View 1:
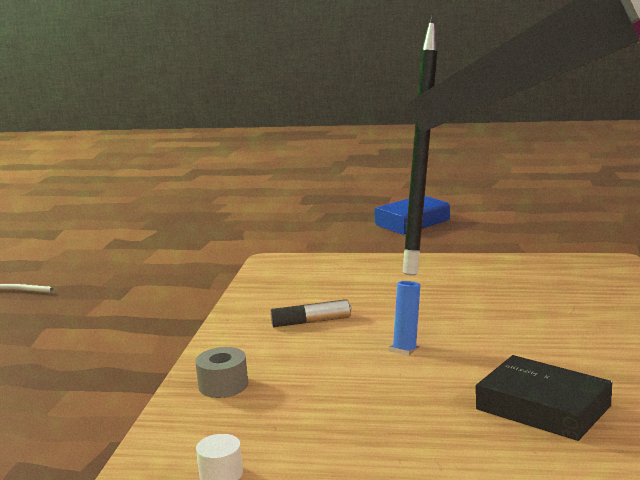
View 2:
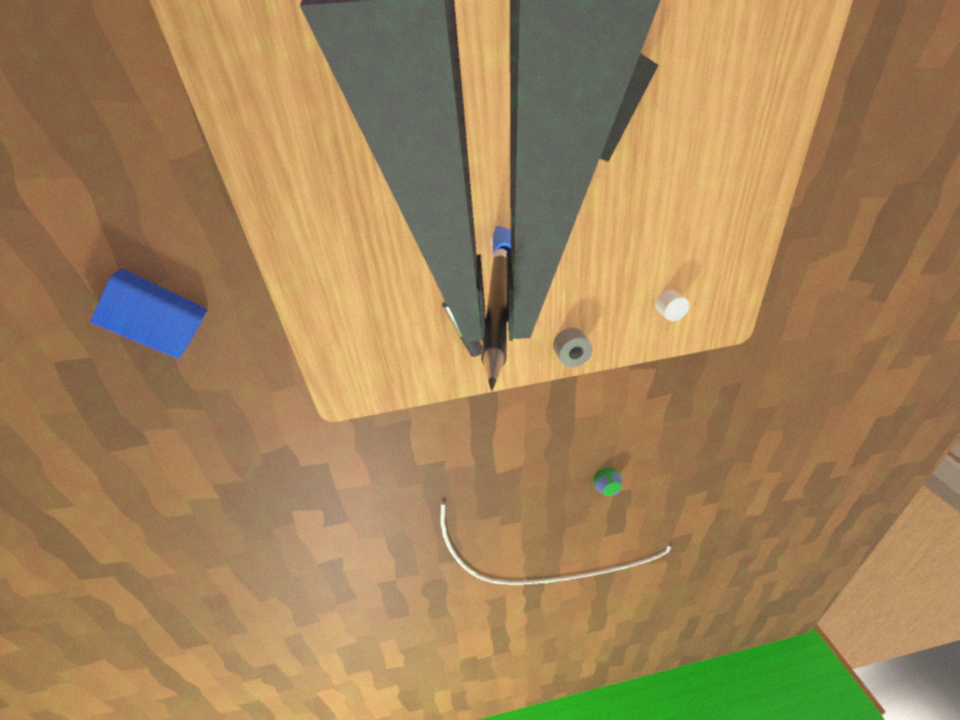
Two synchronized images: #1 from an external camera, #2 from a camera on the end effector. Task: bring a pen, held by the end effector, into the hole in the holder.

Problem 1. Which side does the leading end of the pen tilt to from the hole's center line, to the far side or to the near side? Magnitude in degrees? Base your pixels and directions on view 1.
3 deg to the near side
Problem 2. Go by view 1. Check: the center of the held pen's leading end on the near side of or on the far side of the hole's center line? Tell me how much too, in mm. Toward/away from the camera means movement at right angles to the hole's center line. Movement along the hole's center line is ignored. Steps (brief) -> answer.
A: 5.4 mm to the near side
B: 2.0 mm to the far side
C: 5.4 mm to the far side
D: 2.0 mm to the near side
View 1: leading end at [410, 274], hole at [408, 283]
View 2: leading end at [500, 255], hole at [504, 253]
Let g be the gap along the axis, d the offset away from view 1's camera, and s the offset to the right in view 1
s ≈ 0.3 mm
In view 1 it looks 4.6 mm out along the axis: 0.98 g + 0.21 d = 4.6
In view 2 it looks -2.0 mm across the axis (right is positive): -1.0 d - 0.02 s = -2.0
Solving: g = 4.3 mm, d = 2.0 mm
=> B
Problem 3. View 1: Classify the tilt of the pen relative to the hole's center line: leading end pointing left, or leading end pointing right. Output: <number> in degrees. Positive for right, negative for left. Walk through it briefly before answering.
Leading end at [410, 274]
50 mm back along its center line: [418, 177]
If it were straight, that would be at [416, 177]
The difference has a component of 1.7 px right
At about 1.98 px/mm, that's 1.7 / 1.98 = 0.9 mm
Its back end leans asin(0.9 / 50) = 1° that way, so its leading end points left
=> -1
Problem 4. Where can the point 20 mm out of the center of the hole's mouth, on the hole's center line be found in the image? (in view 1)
[411, 244]
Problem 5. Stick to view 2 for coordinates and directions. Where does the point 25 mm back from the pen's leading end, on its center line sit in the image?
[499, 270]
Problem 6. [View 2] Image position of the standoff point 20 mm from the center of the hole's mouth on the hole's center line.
[505, 264]
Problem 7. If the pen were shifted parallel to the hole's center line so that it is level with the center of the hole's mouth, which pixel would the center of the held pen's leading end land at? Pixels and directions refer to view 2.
[500, 253]
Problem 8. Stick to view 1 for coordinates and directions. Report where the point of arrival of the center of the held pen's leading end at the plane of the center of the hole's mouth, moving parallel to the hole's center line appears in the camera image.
[409, 282]
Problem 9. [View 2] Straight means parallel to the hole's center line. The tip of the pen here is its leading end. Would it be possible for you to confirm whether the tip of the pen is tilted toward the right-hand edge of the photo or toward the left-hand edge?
It is tilted toward the right-hand edge.
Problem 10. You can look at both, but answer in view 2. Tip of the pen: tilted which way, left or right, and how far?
3° to the right
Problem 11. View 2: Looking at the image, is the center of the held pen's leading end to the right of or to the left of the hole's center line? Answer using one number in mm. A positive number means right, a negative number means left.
-2.0
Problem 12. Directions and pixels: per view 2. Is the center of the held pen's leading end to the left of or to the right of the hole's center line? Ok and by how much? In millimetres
2.0 mm left
